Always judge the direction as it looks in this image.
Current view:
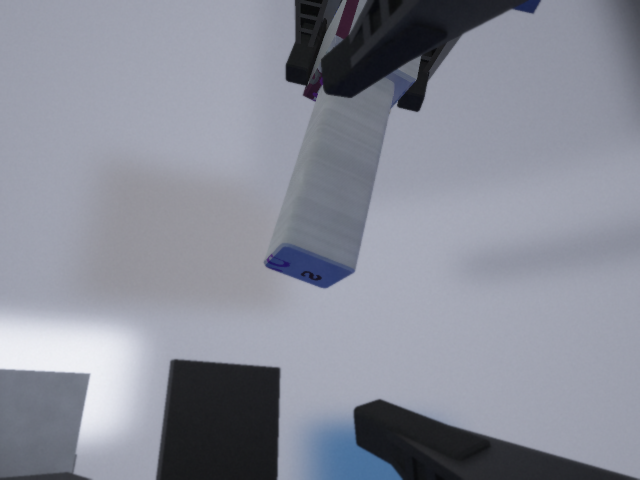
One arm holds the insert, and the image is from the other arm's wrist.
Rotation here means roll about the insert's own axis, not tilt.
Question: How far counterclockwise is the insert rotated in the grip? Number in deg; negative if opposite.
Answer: -19
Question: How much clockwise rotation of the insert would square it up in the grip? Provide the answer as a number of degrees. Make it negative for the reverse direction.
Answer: -19
